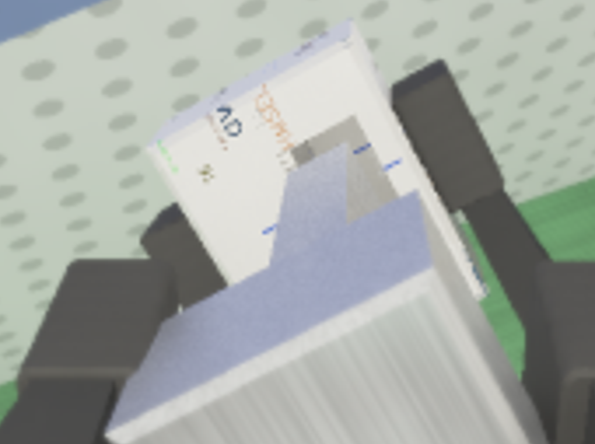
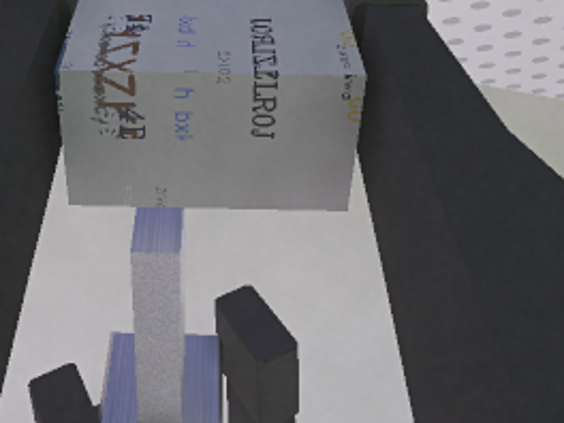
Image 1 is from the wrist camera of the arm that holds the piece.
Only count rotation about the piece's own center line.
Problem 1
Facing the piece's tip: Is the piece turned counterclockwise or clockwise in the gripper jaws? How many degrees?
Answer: 29° clockwise

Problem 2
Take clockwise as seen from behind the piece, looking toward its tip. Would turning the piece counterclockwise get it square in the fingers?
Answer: No

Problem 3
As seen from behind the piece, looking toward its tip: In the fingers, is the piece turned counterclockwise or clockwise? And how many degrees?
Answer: 29° counterclockwise

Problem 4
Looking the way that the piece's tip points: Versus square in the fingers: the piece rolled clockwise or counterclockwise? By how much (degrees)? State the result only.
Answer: 29° counterclockwise
